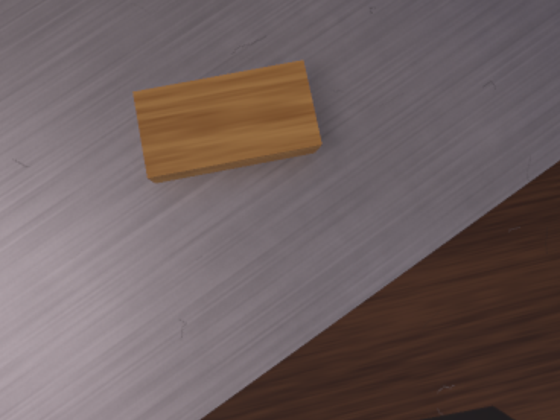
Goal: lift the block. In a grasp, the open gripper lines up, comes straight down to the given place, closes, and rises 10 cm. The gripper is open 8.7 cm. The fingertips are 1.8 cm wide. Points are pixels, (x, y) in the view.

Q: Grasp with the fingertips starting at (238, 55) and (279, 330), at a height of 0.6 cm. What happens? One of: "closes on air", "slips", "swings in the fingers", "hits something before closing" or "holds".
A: holds
